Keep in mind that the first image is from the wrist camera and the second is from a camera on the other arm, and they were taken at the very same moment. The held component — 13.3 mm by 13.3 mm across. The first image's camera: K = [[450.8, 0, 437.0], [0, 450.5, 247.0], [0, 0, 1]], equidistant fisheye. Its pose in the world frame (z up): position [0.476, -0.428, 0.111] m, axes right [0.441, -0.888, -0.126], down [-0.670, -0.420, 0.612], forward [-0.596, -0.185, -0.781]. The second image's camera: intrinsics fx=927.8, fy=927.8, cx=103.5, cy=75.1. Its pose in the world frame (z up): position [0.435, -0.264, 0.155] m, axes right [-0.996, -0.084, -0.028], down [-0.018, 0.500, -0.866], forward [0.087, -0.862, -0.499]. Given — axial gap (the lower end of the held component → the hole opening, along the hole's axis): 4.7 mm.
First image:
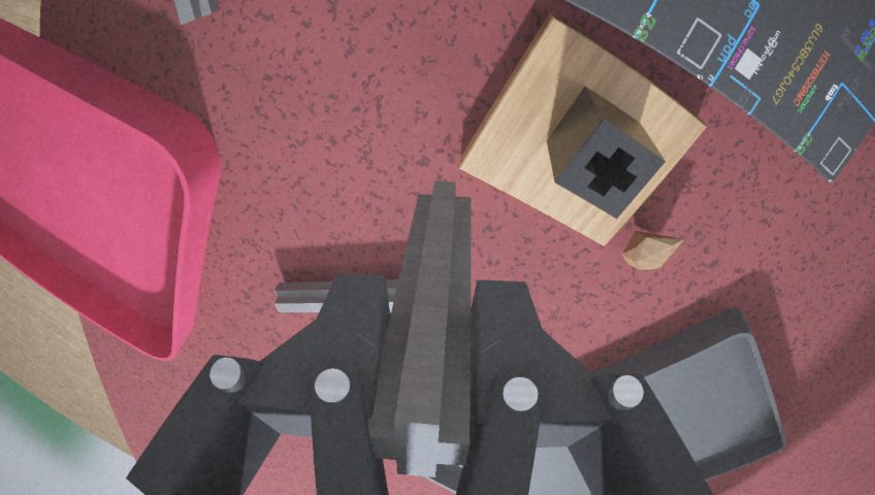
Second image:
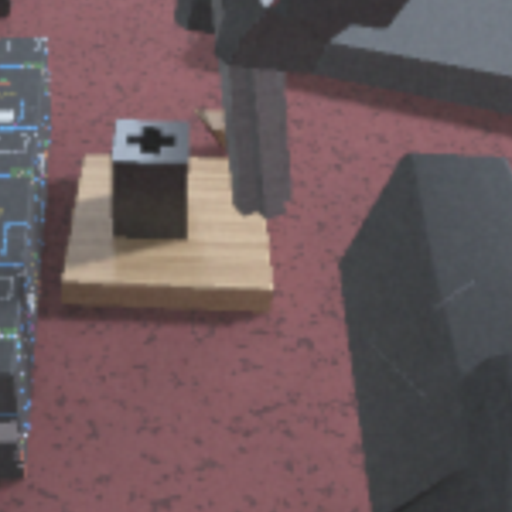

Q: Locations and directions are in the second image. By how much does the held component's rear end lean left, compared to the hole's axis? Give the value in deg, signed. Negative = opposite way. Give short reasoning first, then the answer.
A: Leading end at [262, 202]
30 mm back along its center line: [253, 97]
If it were straight, that would be at [270, 97]
The difference has a component of 16.5 px left
At about 4.45 px/mm, that's 16.5 / 4.45 = 3.7 mm
Its rear end leans asin(3.7 / 30) = 7° that way, so its leading end points right
Answer: 7

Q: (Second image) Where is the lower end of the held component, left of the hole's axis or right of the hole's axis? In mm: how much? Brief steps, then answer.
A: Leading end at [262, 202], hole at [150, 140]
Gap along the axis ≈ 4.7 mm
Pushed straight in, it lands at [261, 217]
Its miss has a component of 112.6 px right
Scale that way ≈ 3.83 px/mm
Offset = 112.6 / 3.83 = 29.4 mm
Answer: 29.4 mm right

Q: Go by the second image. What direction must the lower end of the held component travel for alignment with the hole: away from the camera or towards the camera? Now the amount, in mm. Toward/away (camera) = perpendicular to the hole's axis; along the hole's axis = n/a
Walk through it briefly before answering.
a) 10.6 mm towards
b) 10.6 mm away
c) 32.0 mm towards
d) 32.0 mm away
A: The second image: leading end at [262, 202], hole at [150, 140]
The first image: leading end at [444, 205], hole at [611, 172]
Let g be the gap along the axis, d the offset away from the second image's camera, and s the offset to the right in the second image
s ≈ 29.4 mm
In the second image it looks -15.1 mm out along the axis: 0.83 g + 0.56 d - 0.04 s = -15.1
In the first image it looks -41.6 mm across the axis (right is positive): 0.51 d - 0.86 s = -41.6
Solving: g = 4.8 mm, d = -32.0 mm
Answer: d

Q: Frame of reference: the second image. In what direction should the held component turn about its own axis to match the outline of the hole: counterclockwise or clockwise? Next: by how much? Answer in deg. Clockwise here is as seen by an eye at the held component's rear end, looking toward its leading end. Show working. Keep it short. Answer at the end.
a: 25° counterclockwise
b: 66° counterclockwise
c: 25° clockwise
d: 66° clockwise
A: Across its leading end, its midline runs from [238, 211] to [286, 193]
Matched to the hole, that would run from [235, 204] to [290, 200]
So it's rolled about 25° counterclockwise
Answer: c
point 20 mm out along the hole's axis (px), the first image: [628, 216]
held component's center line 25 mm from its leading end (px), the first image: [438, 259]
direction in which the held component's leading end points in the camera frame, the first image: [0.06, -0.53, 0.85]
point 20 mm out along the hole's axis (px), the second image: [150, 78]
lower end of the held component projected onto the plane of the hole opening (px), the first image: [446, 195]
